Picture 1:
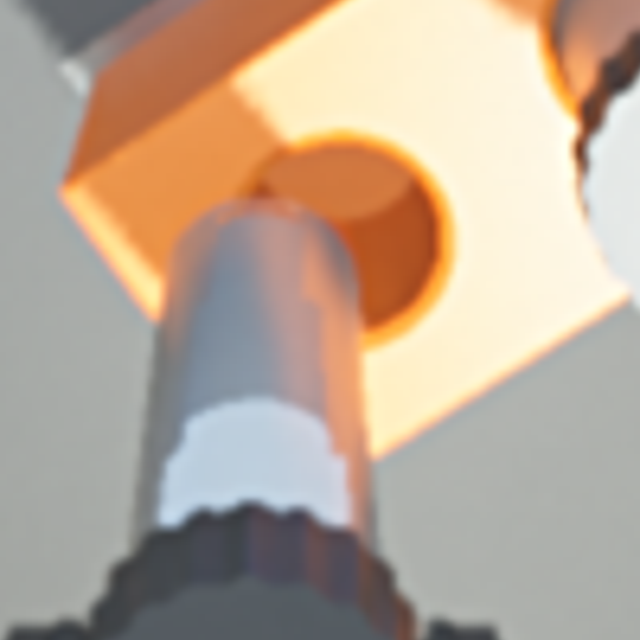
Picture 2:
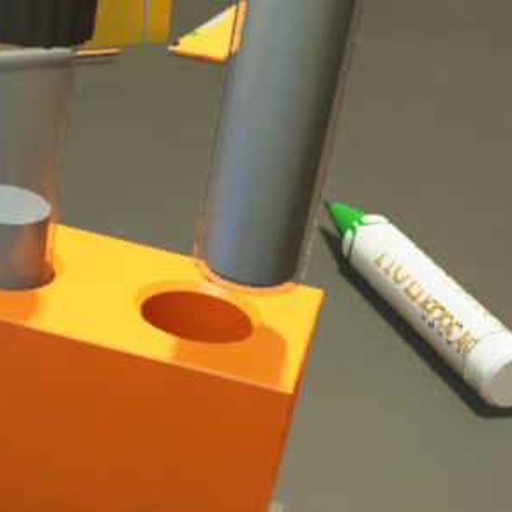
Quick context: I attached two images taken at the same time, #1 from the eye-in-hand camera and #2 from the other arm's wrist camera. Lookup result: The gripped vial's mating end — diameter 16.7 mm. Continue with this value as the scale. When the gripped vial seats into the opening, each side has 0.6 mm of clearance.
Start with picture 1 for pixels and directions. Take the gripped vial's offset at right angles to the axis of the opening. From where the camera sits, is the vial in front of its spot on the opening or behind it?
behind
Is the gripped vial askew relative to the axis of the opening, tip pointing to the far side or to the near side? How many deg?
0°
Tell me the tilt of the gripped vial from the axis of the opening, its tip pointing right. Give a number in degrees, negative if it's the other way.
-1
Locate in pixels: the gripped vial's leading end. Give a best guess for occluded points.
[259, 289]
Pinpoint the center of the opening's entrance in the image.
[341, 243]
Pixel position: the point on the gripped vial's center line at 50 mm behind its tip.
[255, 504]
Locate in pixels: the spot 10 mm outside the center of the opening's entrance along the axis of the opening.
[342, 277]
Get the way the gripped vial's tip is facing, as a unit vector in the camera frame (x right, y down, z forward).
[-0.01, -0.41, 0.91]
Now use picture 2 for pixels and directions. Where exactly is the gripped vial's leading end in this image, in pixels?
[246, 273]
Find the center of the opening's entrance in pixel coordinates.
[198, 310]
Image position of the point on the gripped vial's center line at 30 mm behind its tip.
[286, 72]
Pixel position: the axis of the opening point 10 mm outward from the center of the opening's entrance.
[209, 251]
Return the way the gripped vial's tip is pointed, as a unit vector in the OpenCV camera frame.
[-0.15, 0.80, 0.58]
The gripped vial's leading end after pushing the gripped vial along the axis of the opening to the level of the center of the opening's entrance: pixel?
[235, 328]
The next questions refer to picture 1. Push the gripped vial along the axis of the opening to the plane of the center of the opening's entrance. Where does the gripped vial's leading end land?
[261, 257]
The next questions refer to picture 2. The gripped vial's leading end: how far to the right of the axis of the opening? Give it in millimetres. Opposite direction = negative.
6.2
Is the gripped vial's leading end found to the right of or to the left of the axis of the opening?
Right
